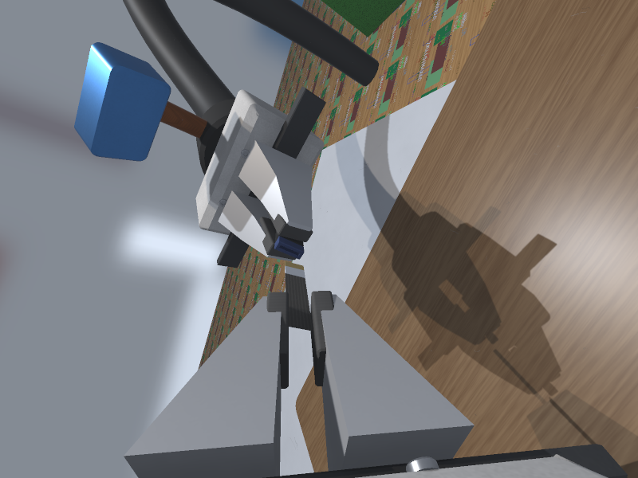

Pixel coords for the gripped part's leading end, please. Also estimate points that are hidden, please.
[294, 263]
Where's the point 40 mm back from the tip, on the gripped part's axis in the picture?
[299, 326]
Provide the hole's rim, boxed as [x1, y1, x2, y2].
[279, 245, 299, 256]
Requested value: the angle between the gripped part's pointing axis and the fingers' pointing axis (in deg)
4°
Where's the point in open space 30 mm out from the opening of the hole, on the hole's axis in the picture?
[289, 294]
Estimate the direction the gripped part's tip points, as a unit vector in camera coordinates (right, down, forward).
[-0.13, -0.45, 0.88]
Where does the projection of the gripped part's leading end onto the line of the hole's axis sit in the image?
[289, 253]
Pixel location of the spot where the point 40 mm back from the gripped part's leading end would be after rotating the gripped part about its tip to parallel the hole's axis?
[296, 331]
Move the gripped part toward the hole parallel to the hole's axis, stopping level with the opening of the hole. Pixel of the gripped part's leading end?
[294, 260]
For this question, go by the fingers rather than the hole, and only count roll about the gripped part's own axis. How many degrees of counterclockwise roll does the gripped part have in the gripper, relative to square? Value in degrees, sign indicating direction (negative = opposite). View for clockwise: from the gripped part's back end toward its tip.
-19
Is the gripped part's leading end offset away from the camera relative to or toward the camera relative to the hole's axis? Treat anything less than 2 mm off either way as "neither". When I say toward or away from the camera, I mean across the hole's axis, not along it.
away
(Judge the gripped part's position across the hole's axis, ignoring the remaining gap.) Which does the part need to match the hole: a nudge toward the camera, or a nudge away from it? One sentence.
It needs a nudge toward the camera.
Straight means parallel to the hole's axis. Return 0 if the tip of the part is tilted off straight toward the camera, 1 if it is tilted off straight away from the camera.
1
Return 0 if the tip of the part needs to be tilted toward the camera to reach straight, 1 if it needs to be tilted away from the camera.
0
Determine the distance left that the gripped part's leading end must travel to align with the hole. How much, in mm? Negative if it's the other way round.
2
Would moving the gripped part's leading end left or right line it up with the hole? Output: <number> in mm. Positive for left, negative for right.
2
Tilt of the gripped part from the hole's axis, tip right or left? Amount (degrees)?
left, 2°
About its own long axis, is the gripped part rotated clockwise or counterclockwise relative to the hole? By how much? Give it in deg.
counterclockwise, 9°
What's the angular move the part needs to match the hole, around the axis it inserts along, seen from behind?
9 degrees clockwise
